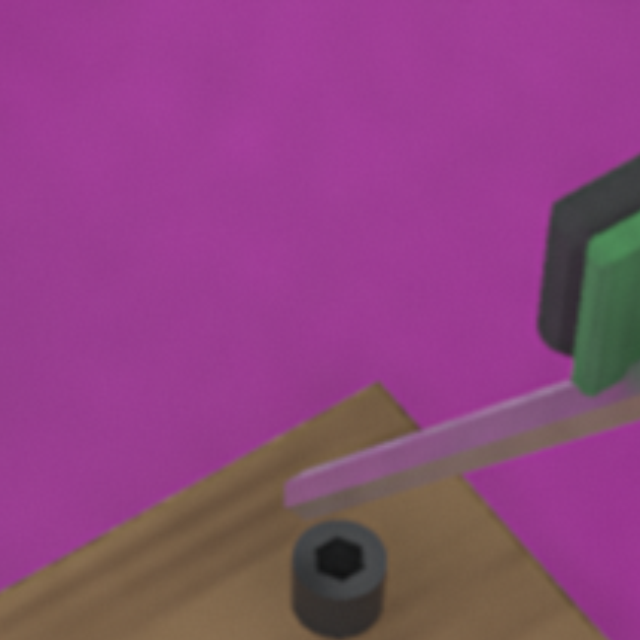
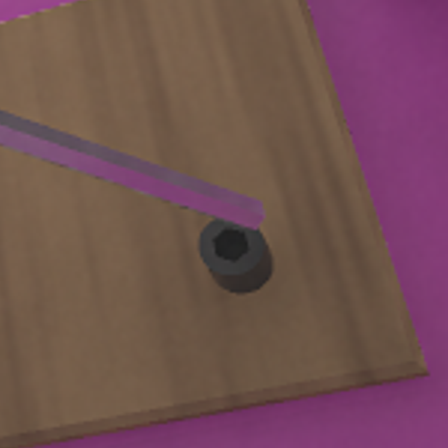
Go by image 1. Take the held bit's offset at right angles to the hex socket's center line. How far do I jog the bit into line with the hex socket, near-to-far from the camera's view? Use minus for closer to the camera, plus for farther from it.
-2.2 mm

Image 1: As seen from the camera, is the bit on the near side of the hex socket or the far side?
far

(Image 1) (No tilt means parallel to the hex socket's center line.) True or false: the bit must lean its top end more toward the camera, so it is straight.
False

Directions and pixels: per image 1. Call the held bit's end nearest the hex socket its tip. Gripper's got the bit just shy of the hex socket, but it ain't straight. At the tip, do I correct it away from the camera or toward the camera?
Toward

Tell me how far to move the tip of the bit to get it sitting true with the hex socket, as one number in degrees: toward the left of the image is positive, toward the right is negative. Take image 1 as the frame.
-18.0°

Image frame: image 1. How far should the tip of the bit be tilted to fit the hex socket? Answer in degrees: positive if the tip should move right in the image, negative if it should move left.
+18.0°

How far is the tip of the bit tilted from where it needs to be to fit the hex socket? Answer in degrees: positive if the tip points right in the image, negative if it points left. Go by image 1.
-18.0°

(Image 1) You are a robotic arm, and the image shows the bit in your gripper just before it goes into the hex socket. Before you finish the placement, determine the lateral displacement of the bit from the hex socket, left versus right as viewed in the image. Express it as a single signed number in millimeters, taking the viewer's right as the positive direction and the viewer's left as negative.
-2.5 mm

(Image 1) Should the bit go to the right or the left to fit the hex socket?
It should go to the right.

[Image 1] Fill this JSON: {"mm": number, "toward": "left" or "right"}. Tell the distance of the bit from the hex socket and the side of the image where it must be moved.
{"mm": 2.5, "toward": "right"}
